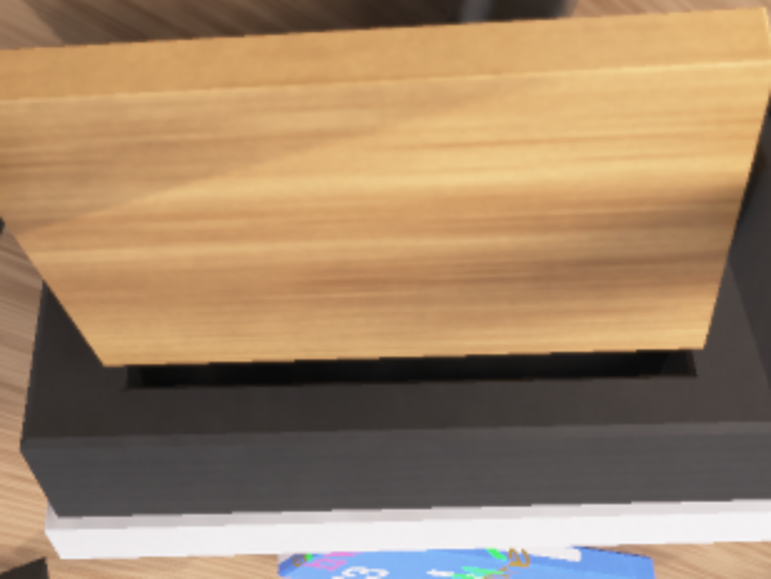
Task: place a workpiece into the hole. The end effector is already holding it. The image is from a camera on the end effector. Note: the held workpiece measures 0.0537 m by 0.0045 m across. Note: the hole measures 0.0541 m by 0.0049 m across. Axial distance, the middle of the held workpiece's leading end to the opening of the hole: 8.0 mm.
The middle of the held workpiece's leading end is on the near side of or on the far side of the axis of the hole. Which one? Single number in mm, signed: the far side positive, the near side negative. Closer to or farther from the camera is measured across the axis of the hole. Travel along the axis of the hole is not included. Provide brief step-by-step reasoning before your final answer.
Leading end at [396, 334], hole at [409, 355]
Gap along the axis ≈ 8.0 mm
Pushed straight in, it lands at [394, 372]
Its miss has a component of 18.5 px to the near side
Scale that way ≈ 9.6 px/mm
Offset = 18.5 / 9.6 = 1.9 mm
Final answer: -1.9
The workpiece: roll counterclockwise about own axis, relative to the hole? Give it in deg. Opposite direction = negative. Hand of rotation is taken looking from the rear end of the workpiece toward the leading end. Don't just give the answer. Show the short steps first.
Across its leading end, its midline runs from [108, 343] to [699, 325]
Matched to the hole, that would run from [106, 357] to [697, 311]
So it's rolled about 3° clockwise
Final answer: -3
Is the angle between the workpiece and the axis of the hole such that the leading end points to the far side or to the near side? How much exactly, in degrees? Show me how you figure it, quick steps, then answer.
Leading end at [396, 334]
30 mm back along its center line: [357, 152]
If it were straight, that would be at [411, 145]
The difference has a component of 10.3 px to the near side
At about 11.62 px/mm, that's 10.3 / 11.62 = 0.9 mm
Its rear end leans asin(0.9 / 30) = 2° that way, so its leading end points to the far side
Final answer: 2° to the far side
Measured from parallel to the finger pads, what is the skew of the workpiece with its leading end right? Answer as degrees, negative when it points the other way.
7
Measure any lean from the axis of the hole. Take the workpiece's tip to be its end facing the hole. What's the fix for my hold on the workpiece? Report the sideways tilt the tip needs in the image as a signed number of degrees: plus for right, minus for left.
-7°
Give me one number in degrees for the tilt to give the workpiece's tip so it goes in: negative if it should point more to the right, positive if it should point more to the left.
+7°
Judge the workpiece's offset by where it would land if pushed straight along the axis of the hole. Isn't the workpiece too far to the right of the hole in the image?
No
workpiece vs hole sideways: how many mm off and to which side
1.3 mm, left
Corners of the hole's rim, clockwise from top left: [129, 337], [682, 326], [691, 372], [125, 385]
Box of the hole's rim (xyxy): [125, 326, 691, 385]
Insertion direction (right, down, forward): [-0.02, 0.59, 0.81]
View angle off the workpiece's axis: 26°
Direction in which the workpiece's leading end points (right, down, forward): [0.11, 0.57, 0.82]
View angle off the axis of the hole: 25°
